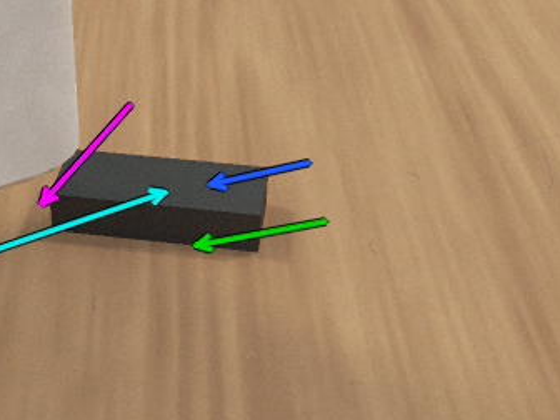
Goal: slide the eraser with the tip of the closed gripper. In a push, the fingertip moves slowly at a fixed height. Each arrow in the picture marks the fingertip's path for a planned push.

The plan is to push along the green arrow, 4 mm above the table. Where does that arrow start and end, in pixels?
From (324, 221) to (196, 245)

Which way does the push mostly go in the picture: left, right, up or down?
left

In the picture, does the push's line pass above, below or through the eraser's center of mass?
Below it

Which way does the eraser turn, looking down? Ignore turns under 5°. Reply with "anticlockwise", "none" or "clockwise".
clockwise
